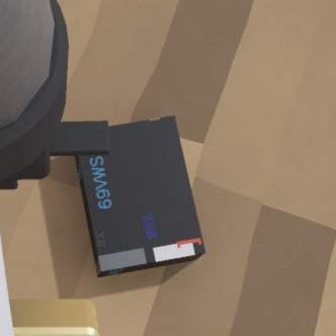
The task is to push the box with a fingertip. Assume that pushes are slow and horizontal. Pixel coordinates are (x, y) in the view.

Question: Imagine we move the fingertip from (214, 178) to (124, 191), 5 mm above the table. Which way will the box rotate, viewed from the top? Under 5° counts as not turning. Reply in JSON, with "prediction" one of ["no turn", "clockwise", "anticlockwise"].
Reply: {"prediction": "anticlockwise"}
